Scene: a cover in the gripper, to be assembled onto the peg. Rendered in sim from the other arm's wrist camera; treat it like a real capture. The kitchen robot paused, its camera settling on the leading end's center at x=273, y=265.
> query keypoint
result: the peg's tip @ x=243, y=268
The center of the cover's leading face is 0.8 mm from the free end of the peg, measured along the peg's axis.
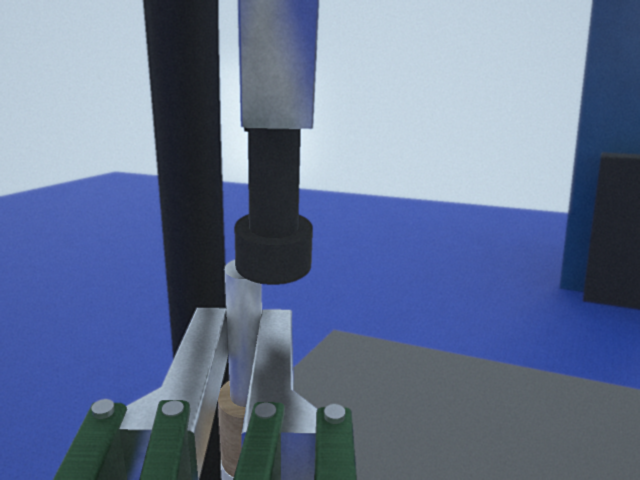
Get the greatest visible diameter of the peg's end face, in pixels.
37 px
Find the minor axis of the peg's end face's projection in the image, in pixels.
21 px
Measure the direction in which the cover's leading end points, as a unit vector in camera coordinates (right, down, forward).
[-0.04, 0.88, 0.46]
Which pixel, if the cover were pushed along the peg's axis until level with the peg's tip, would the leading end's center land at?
x=273, y=267
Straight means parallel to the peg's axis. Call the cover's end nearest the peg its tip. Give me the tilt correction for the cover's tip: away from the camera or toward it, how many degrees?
Away from the camera, 4°
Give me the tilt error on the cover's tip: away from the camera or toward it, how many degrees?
Toward the camera, 4°
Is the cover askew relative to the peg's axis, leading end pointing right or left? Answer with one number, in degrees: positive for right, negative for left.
0
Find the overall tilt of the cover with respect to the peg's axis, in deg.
4 degrees
